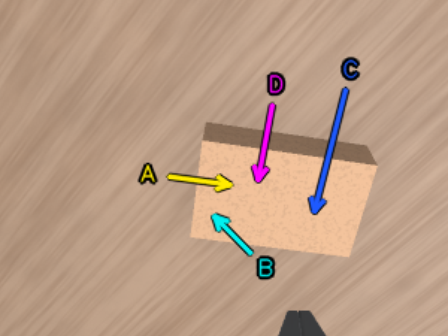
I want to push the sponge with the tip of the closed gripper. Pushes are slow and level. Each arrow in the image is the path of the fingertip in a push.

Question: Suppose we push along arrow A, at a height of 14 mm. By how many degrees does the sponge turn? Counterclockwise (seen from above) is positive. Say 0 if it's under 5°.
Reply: 0

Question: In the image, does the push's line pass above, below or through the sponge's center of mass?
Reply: Through it

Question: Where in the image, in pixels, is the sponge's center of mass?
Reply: [279, 191]

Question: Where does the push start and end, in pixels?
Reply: From [169, 176] to [229, 184]
